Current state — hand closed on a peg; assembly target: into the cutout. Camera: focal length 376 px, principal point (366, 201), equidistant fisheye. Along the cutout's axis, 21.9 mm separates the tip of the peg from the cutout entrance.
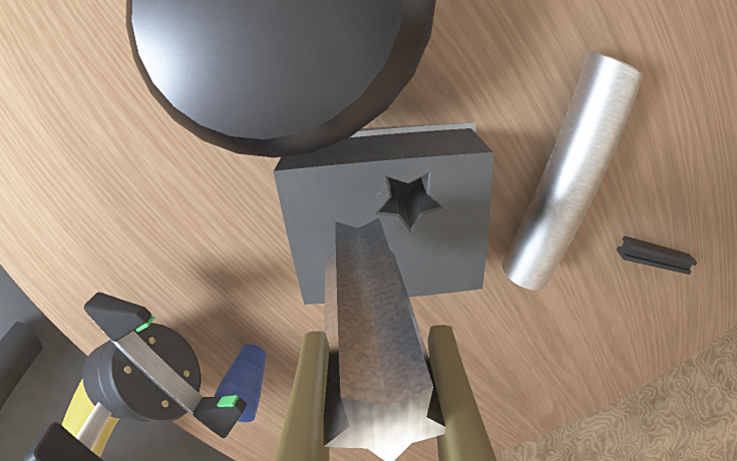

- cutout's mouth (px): (409, 201)
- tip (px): (359, 246)
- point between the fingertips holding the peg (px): (378, 336)
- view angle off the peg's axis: 26°
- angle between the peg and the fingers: 26°
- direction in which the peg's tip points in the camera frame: [-0.08, -0.32, 0.94]
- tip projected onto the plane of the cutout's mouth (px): (359, 219)
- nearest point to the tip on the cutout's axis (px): (415, 226)
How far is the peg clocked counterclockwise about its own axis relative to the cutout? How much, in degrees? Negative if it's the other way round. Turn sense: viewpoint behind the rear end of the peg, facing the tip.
-2
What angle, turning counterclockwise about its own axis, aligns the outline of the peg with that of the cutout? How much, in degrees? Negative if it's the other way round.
+2
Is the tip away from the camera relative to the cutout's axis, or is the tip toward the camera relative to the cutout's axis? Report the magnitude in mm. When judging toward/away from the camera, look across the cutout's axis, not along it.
away, 6.6 mm
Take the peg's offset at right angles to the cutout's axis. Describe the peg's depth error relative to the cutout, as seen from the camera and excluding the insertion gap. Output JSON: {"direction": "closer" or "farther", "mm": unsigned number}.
{"direction": "farther", "mm": 6.6}
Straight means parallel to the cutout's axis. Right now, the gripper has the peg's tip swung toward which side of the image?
Left
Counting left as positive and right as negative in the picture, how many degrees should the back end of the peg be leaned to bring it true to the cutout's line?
5°
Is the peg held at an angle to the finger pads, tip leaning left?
yes
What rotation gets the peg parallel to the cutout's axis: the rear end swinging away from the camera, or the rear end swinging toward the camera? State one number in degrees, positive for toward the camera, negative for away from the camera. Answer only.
-8
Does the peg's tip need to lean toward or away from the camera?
It needs to lean toward the camera.
